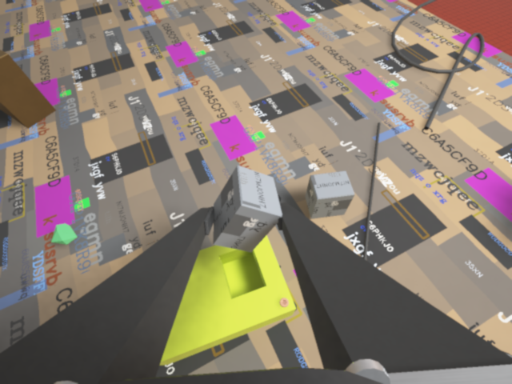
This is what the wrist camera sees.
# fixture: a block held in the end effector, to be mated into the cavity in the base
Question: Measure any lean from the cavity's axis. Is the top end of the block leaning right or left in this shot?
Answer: Right.
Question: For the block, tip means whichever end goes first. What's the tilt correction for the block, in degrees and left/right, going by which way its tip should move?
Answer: 34° right
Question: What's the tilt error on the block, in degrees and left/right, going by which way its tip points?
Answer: 34° left
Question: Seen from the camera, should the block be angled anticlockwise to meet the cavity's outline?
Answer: Yes
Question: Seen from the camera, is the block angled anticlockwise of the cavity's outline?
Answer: No
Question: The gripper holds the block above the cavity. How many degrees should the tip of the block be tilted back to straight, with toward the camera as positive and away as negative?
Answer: -6°
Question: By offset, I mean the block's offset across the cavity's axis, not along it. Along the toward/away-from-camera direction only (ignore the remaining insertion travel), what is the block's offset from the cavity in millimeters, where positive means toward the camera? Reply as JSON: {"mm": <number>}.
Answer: {"mm": -15.0}
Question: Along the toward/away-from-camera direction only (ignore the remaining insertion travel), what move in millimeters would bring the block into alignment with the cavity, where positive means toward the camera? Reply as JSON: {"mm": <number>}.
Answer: {"mm": 15.0}
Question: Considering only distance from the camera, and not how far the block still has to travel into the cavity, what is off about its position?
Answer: It is too far from the camera
